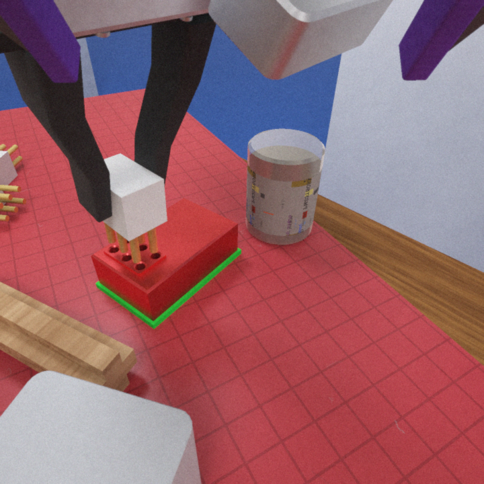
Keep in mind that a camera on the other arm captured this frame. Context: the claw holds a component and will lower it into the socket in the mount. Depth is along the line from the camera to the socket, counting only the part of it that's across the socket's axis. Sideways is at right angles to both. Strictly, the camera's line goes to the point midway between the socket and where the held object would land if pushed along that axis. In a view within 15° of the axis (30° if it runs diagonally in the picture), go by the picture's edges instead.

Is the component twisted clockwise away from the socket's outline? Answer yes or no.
Yes

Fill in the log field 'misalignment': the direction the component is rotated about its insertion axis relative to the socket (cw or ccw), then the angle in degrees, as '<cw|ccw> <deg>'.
cw 5

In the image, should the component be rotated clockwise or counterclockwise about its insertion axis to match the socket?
counterclockwise

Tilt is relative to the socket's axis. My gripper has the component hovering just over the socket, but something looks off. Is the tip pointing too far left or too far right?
Too far left.

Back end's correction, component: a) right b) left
b

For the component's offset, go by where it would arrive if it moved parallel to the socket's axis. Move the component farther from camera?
Yes

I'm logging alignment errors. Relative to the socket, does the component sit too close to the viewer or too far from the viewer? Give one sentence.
It sits too close to the viewer.

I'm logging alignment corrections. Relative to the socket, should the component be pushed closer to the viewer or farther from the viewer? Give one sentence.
It should be pushed farther from the viewer.
